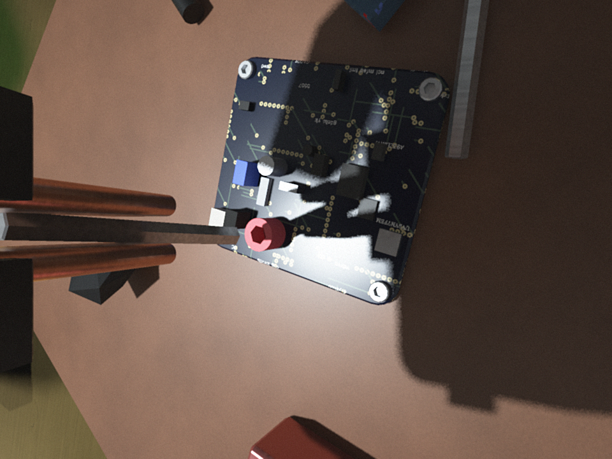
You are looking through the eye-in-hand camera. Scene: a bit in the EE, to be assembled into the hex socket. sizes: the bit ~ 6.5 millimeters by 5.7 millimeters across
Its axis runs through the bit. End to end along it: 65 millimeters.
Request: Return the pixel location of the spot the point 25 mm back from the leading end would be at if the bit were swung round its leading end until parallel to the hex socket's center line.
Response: [175, 241]

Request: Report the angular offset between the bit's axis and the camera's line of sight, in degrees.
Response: 43

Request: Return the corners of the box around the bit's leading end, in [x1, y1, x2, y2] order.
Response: [226, 227, 240, 244]

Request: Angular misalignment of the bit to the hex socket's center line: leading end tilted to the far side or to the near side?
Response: near side

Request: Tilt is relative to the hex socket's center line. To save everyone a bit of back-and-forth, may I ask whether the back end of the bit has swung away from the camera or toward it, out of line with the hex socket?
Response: Away

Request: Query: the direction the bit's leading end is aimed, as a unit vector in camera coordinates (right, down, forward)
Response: [0.55, 0.04, 0.83]

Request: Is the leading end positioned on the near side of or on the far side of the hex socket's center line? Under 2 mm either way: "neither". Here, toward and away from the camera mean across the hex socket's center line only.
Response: neither

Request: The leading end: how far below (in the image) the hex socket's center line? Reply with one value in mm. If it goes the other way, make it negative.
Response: 0

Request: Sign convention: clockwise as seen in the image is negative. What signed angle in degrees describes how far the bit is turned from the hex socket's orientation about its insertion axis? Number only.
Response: 15

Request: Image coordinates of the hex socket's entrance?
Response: [258, 234]

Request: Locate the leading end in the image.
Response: [233, 236]

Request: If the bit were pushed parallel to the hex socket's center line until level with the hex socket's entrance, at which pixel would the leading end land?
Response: [254, 234]

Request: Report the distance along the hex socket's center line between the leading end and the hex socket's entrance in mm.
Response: 12 mm
